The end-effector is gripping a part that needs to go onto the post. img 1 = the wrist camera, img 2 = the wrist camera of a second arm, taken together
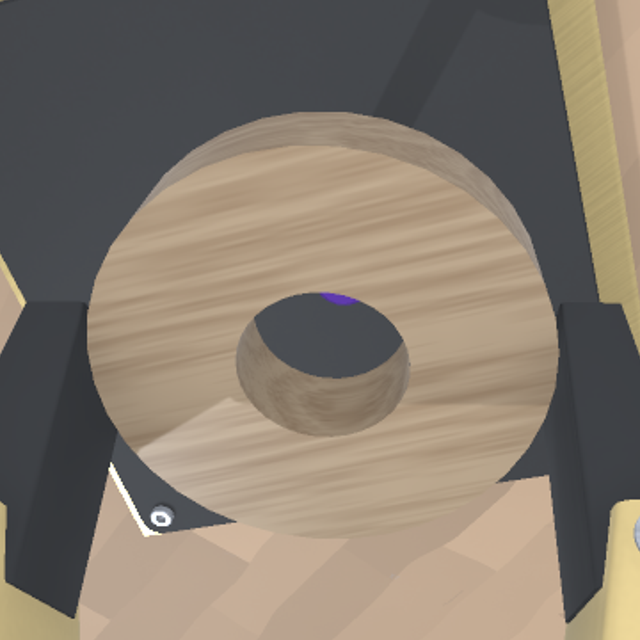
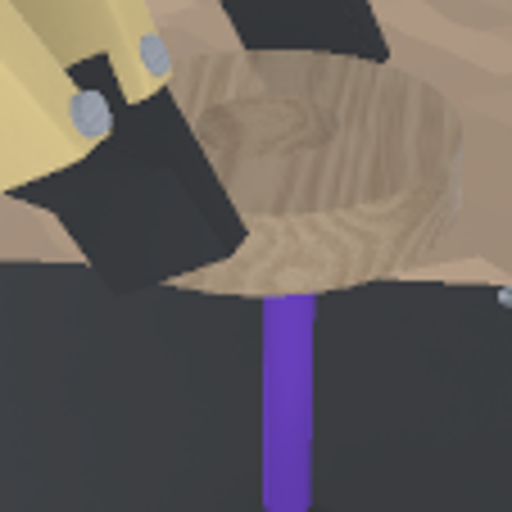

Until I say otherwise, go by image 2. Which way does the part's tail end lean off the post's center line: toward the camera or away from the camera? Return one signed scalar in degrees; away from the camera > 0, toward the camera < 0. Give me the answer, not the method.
-3
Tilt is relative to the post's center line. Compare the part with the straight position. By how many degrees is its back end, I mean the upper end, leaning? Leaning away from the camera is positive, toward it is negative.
-3°
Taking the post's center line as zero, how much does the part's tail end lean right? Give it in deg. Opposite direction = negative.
-1
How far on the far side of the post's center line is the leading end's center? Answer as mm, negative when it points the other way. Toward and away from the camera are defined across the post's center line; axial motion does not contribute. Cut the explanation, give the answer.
2.2
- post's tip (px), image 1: (341, 283)
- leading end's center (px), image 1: (331, 314)
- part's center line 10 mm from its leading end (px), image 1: (323, 365)
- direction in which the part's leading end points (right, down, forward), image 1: [0.02, -0.45, 0.89]
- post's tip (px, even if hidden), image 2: (289, 219)
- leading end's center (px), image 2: (268, 202)
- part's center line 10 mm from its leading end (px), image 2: (267, 128)
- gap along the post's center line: 1.4 mm
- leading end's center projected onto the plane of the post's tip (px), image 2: (268, 212)
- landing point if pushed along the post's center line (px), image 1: (333, 307)
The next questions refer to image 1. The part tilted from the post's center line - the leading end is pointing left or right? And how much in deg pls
left, 3 degrees
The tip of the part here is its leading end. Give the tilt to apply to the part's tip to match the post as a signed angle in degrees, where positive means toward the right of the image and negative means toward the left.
+3°
